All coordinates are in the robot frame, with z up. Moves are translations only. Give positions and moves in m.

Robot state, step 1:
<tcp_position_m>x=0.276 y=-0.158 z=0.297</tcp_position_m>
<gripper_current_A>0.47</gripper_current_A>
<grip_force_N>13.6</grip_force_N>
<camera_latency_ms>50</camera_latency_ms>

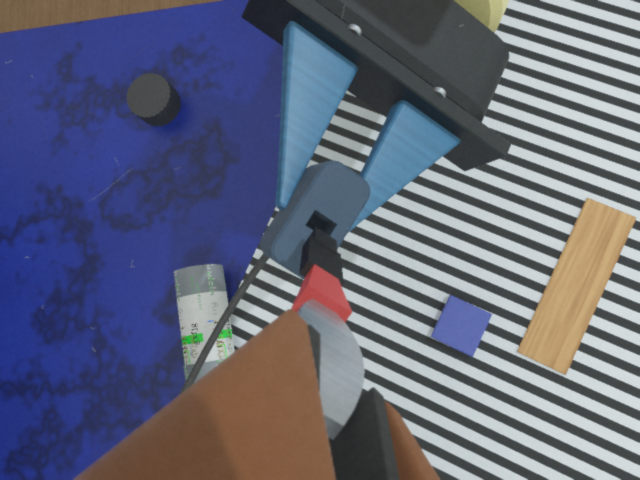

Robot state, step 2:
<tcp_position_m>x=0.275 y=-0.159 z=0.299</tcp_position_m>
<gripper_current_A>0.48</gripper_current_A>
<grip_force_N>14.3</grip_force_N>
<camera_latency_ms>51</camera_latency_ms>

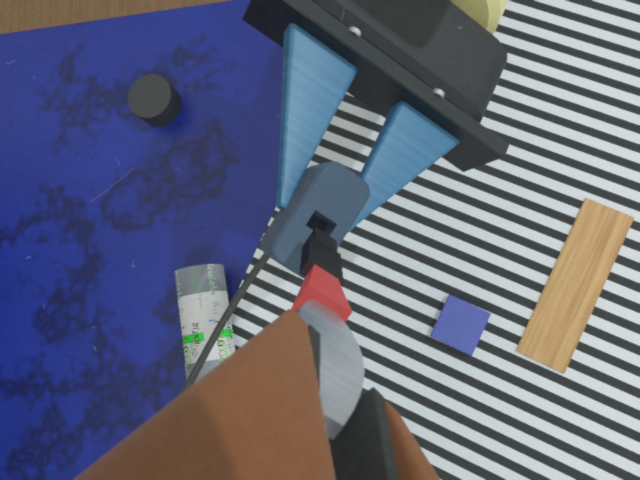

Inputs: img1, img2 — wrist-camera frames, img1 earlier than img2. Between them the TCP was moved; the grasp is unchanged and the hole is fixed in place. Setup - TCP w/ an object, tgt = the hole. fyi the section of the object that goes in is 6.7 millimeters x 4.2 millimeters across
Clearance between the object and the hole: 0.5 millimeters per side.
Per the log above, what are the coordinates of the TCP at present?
x=0.275 y=-0.159 z=0.299
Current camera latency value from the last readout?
51 ms
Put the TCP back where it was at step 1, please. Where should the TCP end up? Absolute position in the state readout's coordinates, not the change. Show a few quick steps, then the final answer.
Now at x=0.275 y=-0.159 z=0.299
Move by x=0.001 y=0.001 z=-0.002
x: 0.275 + 0.001 = 0.276
y: -0.159 + 0.001 = -0.158
z: 0.299 - 0.002 = 0.297
Answer: x=0.276 y=-0.158 z=0.297
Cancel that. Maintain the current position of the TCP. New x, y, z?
x=0.275 y=-0.159 z=0.299
